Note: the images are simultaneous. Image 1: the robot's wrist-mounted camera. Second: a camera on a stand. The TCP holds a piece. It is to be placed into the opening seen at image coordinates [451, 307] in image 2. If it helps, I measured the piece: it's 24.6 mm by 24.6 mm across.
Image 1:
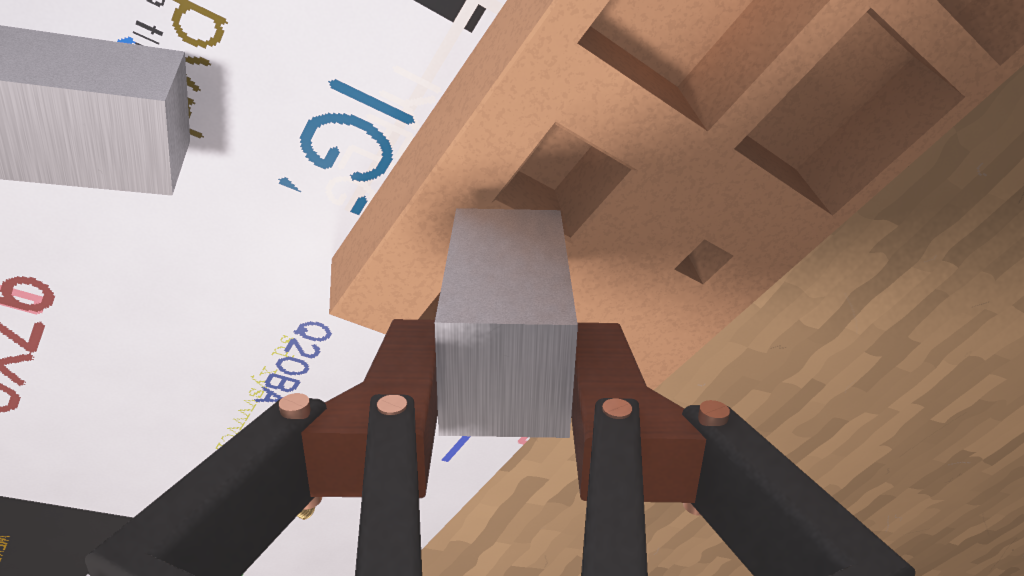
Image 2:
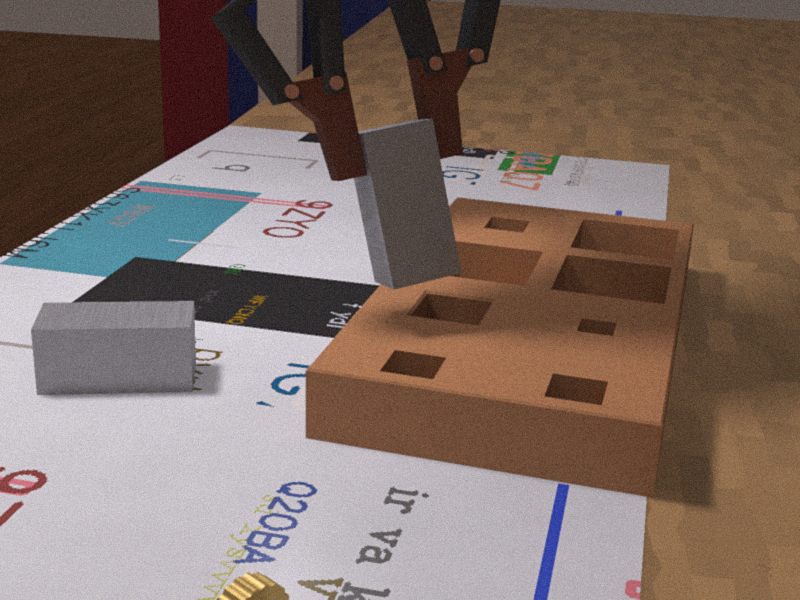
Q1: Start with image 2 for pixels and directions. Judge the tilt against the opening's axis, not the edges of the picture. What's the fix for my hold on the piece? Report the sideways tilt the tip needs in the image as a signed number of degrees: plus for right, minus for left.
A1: -14°
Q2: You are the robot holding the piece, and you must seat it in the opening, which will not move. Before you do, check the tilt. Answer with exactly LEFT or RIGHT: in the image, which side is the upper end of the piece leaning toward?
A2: LEFT
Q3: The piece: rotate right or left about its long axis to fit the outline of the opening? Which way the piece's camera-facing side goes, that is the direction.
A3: Left
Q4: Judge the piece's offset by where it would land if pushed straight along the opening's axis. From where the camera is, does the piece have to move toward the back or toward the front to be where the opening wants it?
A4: back
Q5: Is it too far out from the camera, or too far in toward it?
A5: Too far in toward the camera, 14 mm.
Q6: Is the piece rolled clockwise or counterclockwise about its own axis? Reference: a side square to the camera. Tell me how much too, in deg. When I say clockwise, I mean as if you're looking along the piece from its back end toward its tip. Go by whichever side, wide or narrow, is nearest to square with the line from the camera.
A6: 16 degrees counterclockwise
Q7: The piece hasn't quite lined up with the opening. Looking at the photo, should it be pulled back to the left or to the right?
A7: It should be pulled back to the right.
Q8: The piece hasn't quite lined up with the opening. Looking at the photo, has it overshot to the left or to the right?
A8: It has overshot to the left.
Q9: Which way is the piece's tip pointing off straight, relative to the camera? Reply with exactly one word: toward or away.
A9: toward
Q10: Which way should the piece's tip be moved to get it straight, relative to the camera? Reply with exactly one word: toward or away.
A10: away
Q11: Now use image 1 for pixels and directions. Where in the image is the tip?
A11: (507, 256)
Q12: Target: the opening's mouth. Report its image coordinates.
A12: (564, 186)
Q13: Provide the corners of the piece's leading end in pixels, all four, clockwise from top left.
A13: (456, 208), (560, 210), (555, 301), (457, 299)
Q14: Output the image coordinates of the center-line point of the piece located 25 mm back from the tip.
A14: (506, 306)
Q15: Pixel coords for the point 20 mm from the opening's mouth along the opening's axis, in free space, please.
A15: (581, 234)
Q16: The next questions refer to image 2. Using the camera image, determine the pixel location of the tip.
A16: (417, 277)
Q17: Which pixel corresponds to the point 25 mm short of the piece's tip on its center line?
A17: (403, 207)
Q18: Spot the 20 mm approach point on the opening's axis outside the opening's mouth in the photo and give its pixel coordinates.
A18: (454, 255)
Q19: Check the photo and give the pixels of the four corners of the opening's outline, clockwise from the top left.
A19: (427, 290), (492, 299), (478, 324), (409, 314)
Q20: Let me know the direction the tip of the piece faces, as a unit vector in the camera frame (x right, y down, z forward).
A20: [0.19, 0.96, 0.18]
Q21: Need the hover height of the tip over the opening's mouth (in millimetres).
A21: 16
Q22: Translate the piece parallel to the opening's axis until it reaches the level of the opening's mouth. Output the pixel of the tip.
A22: (415, 319)
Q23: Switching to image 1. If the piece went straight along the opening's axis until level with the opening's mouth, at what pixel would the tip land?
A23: (498, 217)
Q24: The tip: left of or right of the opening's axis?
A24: Left
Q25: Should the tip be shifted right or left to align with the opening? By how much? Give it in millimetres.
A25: 19 mm right
